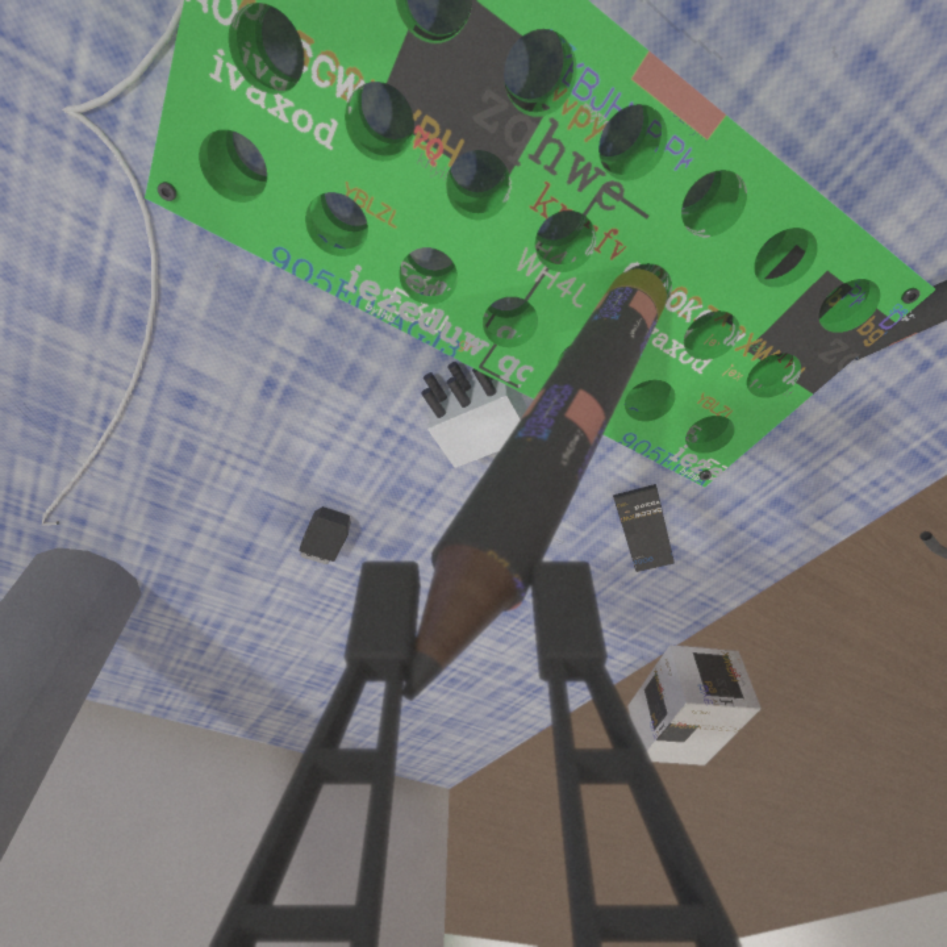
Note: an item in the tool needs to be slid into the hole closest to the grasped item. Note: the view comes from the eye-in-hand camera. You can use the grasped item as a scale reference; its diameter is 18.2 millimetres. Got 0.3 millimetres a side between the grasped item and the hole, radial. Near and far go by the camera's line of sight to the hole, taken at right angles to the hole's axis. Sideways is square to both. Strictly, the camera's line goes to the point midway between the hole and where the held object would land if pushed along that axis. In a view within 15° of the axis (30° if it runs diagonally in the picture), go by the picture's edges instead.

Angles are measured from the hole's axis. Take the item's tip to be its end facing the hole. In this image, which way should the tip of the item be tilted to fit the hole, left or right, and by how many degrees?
Left, 22 degrees
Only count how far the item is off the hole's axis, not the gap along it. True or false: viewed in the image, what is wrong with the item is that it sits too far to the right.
False
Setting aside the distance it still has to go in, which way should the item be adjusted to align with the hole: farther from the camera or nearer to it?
Farther
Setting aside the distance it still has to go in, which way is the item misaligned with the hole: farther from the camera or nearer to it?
Nearer
